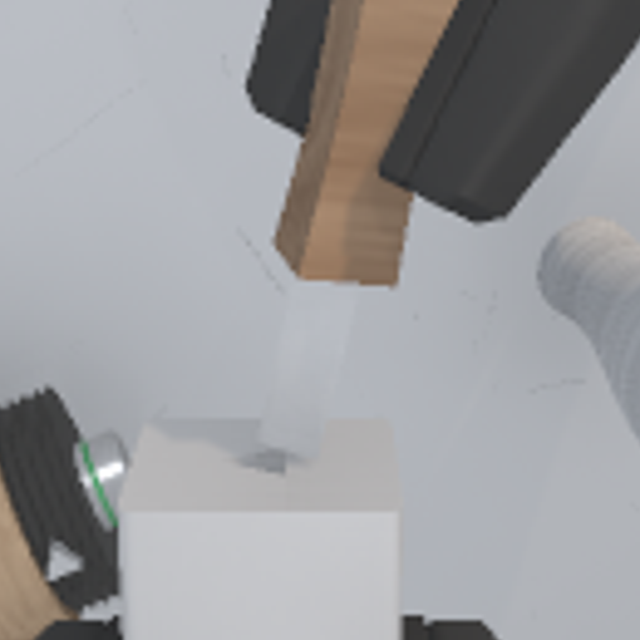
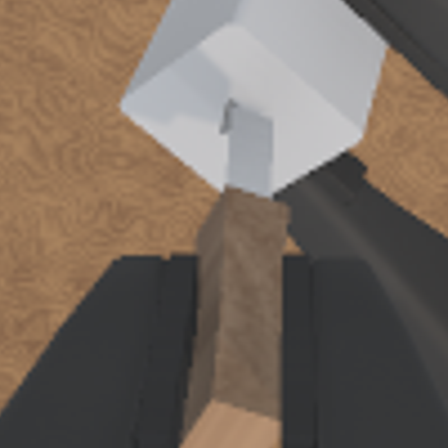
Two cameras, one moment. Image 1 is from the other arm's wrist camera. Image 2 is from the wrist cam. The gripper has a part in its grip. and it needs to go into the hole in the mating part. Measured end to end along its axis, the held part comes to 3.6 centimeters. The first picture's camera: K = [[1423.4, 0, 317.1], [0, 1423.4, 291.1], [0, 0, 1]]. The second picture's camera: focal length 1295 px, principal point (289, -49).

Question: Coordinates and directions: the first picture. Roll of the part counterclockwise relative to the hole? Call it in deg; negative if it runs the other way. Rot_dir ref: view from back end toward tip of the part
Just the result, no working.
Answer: 18
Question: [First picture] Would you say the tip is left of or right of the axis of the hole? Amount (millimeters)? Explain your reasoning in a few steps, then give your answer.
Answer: Tip at (290, 444), hole at (264, 461)
Gap along the axis ≈ 1.2 mm
Pushed straight in, it lands at (290, 460)
Its miss has a component of 26.5 px right
Scale that way ≈ 14.43 px/mm
Offset = 26.5 / 14.43 = 1.8 mm
Answer: Right, 1.8 mm
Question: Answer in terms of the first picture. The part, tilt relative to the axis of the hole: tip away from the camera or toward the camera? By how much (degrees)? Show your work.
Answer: If it were straight, the part would be seen about 69° from end-on
It's seen about 63° from end-on
Its back end leans 69 - 63 = 6° toward the camera, so its tip points away from the camera
Answer: Away, 6°
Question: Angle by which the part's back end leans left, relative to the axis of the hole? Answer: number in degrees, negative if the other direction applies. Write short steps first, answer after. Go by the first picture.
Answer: Tip at (290, 444)
20 mm back along its center line: (355, 172)
If it were straight, that would be at (289, 157)
The difference has a component of 64.9 px right
At about 15.42 px/mm, that's 64.9 / 15.42 = 4.2 mm
Its back end leans asin(4.2 / 20) = 12° that way, so its tip points left
Answer: -12
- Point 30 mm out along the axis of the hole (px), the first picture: (259, 21)
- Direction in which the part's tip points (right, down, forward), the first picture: [-0.21, 0.91, 0.36]
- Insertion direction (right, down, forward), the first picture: [0.00, 0.97, 0.26]
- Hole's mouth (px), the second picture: (238, 120)
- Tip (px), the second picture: (247, 121)
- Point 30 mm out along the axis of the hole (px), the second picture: (137, 381)
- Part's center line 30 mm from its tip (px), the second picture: (233, 376)
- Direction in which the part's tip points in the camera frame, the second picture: [0.01, -0.53, 0.85]
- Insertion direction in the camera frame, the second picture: [0.23, -0.58, 0.78]
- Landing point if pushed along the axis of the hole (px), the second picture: (250, 112)
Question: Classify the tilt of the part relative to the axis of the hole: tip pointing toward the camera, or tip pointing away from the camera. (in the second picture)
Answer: Away
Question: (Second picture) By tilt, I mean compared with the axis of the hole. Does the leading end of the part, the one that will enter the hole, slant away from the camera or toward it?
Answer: away
